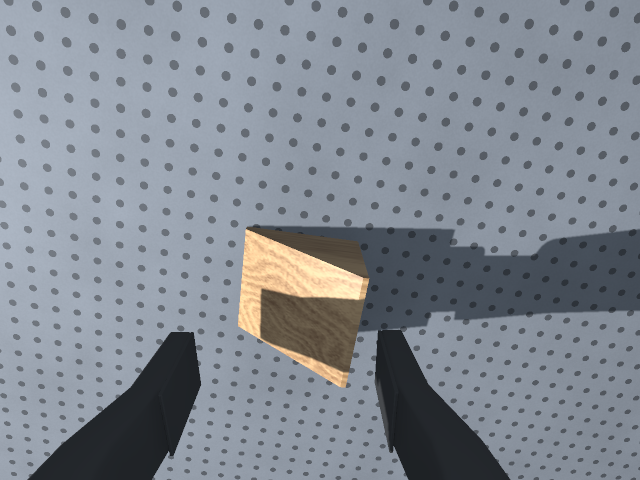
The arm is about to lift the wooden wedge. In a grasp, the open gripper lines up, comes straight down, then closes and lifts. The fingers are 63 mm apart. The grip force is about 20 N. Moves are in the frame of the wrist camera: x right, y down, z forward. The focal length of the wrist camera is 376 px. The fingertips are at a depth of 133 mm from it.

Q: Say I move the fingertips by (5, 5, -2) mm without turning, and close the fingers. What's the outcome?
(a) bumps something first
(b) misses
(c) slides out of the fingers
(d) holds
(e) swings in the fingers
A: b

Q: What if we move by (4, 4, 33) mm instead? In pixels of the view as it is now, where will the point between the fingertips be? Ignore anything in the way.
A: (302, 342)

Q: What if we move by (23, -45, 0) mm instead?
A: (352, 230)
